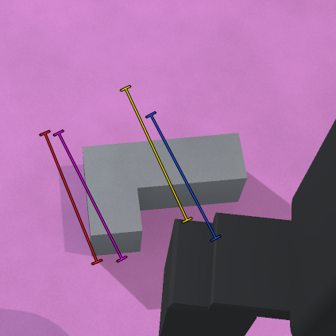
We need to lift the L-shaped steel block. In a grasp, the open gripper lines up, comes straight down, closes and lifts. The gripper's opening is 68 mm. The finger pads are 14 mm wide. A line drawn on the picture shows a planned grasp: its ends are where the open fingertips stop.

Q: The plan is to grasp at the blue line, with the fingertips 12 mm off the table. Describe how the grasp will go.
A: It's held firmly, and lifts cleanly.
